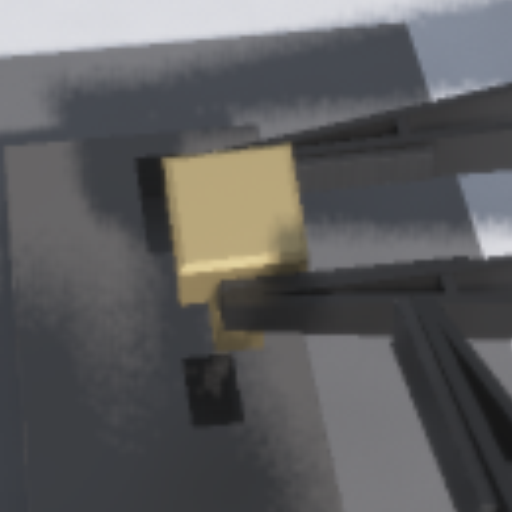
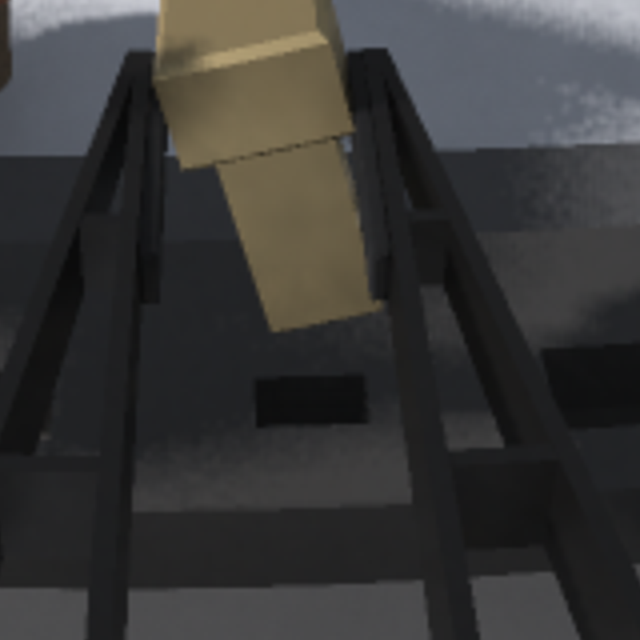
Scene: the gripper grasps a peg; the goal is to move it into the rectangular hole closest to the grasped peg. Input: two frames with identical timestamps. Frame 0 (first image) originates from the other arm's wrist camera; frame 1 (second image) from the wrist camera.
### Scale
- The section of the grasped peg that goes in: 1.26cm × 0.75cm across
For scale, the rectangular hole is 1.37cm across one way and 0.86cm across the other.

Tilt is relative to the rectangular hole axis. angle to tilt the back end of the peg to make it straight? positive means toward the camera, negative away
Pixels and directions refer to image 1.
-14°

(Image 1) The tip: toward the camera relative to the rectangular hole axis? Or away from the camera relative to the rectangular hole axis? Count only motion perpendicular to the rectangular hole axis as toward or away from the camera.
away

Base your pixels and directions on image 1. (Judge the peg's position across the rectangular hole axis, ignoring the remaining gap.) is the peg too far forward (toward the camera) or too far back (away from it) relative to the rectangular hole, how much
too far back, 1.8 mm

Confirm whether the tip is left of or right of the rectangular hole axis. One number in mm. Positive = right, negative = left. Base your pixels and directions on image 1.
2.9
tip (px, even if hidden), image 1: (233, 314)
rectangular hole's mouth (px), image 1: (212, 389)
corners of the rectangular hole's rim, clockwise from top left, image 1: (181, 358), (232, 353), (245, 423), (192, 428)
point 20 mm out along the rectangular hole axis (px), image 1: (215, 317)
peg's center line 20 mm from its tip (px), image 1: (234, 263)
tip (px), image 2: (327, 306)
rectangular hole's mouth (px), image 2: (311, 400)
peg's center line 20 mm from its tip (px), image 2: (284, 165)
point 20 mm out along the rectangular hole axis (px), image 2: (314, 278)
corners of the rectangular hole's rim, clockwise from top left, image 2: (253, 377), (364, 374), (370, 423), (256, 427)
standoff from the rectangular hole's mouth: 18.5 mm
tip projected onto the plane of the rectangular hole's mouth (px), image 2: (323, 418)
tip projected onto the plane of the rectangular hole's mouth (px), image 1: (230, 381)

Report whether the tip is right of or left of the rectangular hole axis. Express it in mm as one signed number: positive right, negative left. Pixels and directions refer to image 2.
1.5

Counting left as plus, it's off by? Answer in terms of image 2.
-1.5 mm

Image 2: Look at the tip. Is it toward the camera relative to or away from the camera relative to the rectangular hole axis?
toward

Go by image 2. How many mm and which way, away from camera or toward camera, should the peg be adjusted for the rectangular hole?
3.0 mm away from the camera.
